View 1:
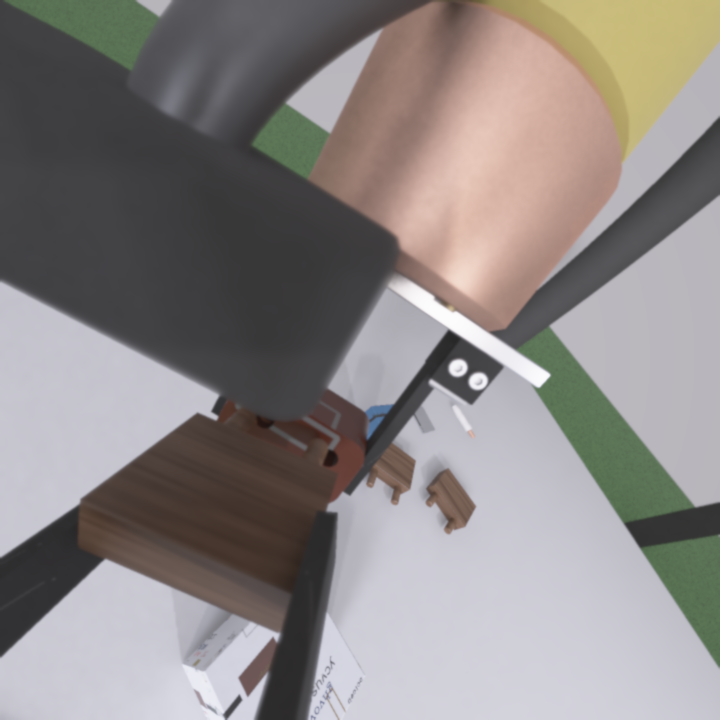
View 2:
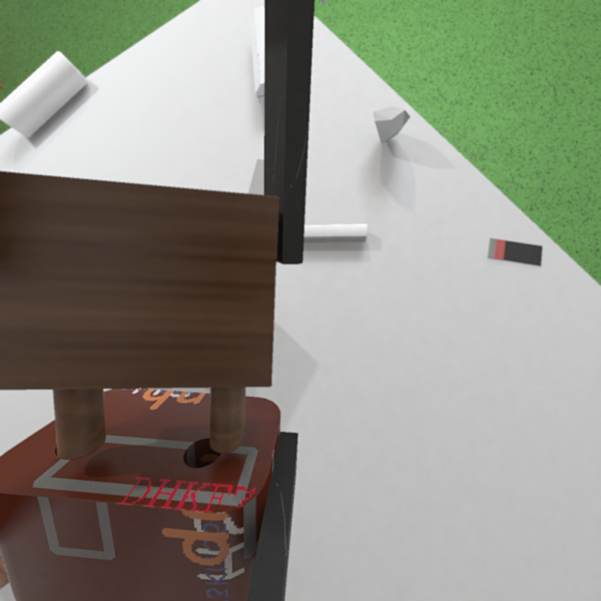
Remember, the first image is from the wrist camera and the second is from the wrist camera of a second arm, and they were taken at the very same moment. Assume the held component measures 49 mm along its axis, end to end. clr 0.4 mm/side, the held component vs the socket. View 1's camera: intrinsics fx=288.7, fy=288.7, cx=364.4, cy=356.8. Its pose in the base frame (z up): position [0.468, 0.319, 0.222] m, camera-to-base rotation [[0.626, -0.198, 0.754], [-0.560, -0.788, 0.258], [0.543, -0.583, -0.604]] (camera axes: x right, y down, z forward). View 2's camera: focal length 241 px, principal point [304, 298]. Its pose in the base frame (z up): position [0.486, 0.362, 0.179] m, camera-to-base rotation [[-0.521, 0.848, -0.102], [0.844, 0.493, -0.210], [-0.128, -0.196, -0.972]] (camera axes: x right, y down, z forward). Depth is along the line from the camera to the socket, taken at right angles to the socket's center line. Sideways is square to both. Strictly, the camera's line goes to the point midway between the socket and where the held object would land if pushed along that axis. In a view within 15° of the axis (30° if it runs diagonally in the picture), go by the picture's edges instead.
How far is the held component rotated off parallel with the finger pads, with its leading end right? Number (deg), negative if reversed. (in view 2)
-4.2
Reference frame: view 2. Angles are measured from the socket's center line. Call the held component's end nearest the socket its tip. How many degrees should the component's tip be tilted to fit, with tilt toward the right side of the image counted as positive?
3.4°
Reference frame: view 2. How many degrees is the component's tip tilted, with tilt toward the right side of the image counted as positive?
-3.4°
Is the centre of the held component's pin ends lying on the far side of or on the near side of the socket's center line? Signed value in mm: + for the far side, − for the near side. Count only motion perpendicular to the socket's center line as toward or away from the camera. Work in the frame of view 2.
-5.3
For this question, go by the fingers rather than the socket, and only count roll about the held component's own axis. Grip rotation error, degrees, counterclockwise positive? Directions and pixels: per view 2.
-19.1°
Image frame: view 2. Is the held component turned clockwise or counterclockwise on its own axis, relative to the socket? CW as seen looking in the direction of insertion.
counterclockwise
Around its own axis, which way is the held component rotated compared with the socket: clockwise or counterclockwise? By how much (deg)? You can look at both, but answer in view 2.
9.7° counterclockwise
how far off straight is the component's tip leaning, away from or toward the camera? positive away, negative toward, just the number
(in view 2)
-4.4°
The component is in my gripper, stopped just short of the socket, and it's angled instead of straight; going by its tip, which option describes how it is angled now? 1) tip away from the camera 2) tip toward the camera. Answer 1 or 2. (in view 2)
2
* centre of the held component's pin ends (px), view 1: [283, 430]
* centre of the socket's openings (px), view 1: [296, 438]
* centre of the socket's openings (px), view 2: [141, 446]
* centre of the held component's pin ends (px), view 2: [158, 445]
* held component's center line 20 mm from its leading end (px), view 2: [155, 351]
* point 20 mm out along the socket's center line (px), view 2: [131, 362]
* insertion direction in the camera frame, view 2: [-0.05, 0.98, 0.21]
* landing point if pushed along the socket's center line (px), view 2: [159, 458]
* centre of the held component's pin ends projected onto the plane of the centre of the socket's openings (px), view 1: [286, 426]
